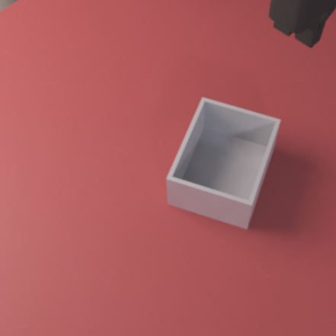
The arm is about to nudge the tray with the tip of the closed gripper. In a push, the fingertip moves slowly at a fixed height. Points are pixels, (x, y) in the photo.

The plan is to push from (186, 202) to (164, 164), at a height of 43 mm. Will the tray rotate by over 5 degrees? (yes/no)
yes

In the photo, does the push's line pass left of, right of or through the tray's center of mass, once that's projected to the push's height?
Left of it

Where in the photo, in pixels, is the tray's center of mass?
(223, 164)
